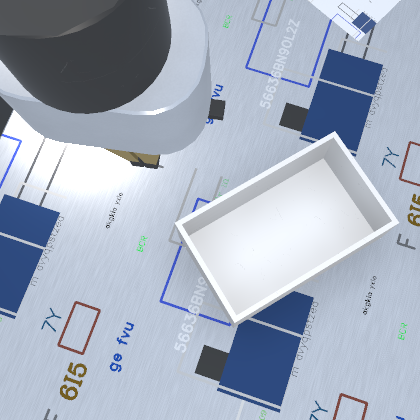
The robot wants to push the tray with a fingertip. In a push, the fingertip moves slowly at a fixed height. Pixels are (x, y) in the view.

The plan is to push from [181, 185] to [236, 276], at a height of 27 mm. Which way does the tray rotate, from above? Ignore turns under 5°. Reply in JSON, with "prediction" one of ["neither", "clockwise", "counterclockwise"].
{"prediction": "counterclockwise"}
